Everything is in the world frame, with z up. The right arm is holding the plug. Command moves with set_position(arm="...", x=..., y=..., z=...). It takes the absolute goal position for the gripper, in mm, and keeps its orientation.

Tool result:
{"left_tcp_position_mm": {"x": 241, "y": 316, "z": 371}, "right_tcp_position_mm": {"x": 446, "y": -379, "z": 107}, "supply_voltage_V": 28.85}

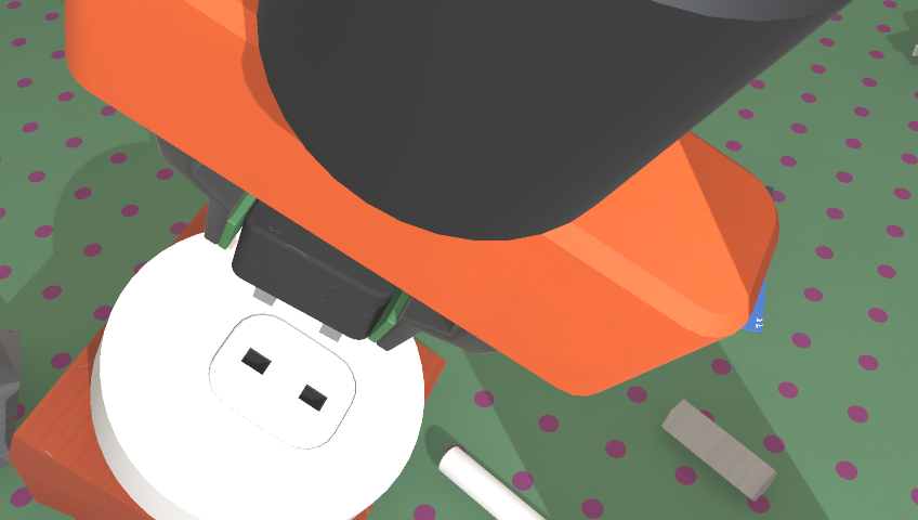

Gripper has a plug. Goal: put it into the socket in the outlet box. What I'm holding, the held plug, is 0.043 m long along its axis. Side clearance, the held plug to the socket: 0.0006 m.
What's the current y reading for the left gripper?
316 mm
